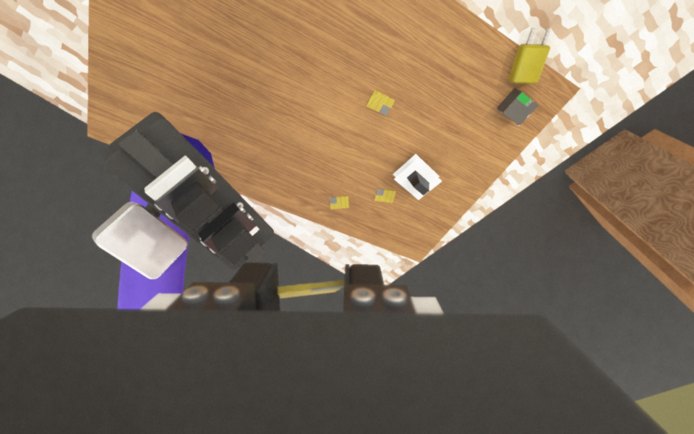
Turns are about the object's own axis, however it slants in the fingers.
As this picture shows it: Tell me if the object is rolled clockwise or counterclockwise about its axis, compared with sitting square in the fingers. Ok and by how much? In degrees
counterclockwise, 8°
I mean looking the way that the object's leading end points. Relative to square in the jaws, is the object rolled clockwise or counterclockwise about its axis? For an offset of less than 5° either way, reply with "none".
counterclockwise
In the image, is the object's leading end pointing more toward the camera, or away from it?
away
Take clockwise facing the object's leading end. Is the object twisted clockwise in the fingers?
yes
